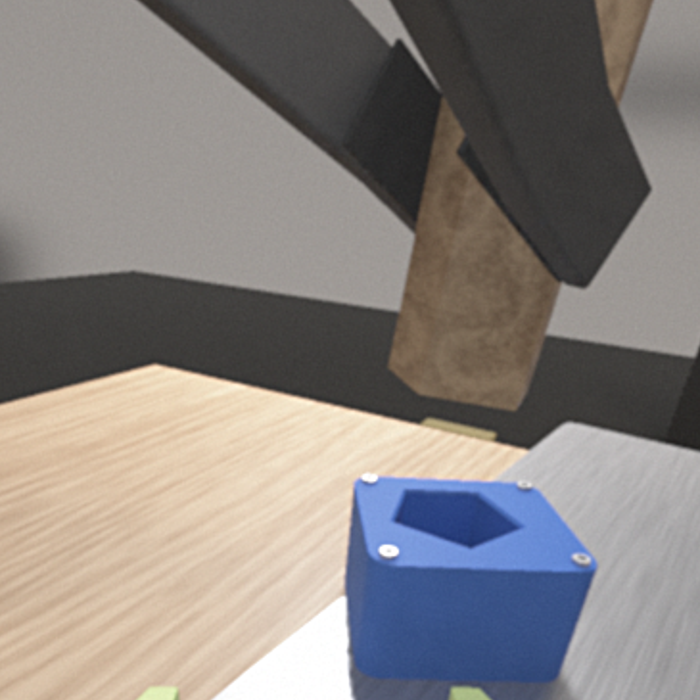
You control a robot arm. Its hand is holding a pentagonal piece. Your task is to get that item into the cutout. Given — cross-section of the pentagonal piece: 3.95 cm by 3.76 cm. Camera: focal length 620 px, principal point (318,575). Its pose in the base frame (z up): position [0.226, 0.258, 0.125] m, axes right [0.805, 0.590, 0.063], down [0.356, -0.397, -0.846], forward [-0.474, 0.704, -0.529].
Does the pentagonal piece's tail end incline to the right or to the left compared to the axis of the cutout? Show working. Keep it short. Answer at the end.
Tip at (460,385)
30 mm back along its center line: (492,263)
If it were straight, that would be at (482,262)
The difference has a component of 10.0 px to the right
At about 4.15 px/mm, that's 10.0 / 4.15 = 2.4 mm
Its tail end leans asin(2.4 / 30) = 5° that way, so its tip points to the left
Final answer: Right

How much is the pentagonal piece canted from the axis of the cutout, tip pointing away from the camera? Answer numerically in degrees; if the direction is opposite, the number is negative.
-1

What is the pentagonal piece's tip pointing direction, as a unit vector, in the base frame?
[-0.07, -0.05, -1.00]

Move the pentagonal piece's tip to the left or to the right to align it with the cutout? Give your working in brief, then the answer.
Tip at (460,385), cutout at (453,514)
Gap along the axis ≈ 42.0 mm
Pushed straight in, it lands at (434,523)
Its miss has a component of 16.6 px to the left
Scale that way ≈ 3.26 px/mm
Offset = 16.6 / 3.26 = 5.1 mm
Final answer: Right

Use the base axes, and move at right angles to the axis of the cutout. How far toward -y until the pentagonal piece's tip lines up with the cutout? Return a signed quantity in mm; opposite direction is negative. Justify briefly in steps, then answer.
Move to the right ≈ 5.1 mm, along [0.93, 0.37, 0.00]
Move further from the camera ≈ 8.8 mm, along [-0.37, 0.93, 0.00]
y: 5.1 × 0.37 + 8.8 × 0.93 = 10.1 mm
Final answer: -10.1

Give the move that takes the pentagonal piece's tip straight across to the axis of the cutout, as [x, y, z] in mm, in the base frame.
[1.5, 10.1, 0.0]

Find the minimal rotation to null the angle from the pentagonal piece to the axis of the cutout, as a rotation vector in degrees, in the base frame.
[3, -4, 0]

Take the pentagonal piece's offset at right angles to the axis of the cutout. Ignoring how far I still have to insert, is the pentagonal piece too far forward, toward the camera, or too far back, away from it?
It's too far forward.

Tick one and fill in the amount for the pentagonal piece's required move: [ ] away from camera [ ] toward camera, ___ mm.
Away from camera, 8.8 mm

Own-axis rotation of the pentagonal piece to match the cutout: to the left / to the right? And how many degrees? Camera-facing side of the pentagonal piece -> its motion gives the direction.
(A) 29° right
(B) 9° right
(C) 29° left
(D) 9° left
C

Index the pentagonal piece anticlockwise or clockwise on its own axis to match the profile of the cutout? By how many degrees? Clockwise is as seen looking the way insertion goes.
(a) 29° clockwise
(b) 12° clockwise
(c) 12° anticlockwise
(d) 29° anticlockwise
a

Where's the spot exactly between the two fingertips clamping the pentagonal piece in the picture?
(526,223)

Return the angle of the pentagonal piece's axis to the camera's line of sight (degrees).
77°

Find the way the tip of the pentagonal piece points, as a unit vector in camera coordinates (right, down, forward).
[-0.15, 0.84, 0.52]
